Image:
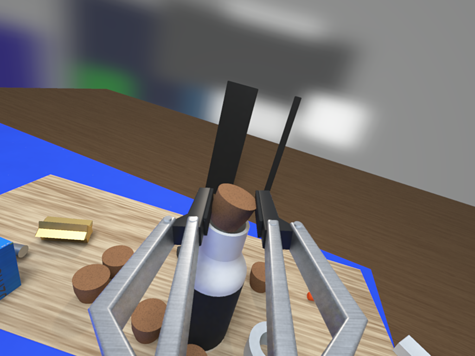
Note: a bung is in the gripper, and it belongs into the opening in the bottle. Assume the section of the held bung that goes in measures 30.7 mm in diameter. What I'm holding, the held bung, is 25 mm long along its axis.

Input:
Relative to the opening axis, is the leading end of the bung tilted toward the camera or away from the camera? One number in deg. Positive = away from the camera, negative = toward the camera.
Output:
-1

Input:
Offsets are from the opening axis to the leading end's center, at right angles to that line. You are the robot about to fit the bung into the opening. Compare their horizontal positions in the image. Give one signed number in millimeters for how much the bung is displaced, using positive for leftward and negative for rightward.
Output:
+2.4 mm

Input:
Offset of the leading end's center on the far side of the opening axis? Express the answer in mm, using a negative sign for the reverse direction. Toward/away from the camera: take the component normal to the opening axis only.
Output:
-4.9

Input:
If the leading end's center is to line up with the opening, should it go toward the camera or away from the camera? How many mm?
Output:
Away, 4.9 mm

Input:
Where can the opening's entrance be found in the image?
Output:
[227, 221]

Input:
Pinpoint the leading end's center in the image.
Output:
[224, 221]

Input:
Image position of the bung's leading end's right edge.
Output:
[238, 227]

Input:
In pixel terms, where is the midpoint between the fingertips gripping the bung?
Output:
[234, 197]

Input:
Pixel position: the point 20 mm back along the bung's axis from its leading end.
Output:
[235, 201]

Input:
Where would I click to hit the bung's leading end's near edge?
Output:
[222, 229]

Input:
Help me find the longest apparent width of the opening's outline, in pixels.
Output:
39 px

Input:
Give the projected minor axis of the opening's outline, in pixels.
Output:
22 px

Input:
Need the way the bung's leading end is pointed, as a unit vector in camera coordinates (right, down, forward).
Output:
[-0.43, 0.82, 0.37]

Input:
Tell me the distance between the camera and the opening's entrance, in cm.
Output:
19.4 cm

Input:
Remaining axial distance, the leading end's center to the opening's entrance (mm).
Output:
2.7 mm

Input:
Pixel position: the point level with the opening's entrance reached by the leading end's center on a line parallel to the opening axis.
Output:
[223, 223]

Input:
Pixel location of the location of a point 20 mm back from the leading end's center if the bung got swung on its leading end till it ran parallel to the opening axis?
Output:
[230, 199]
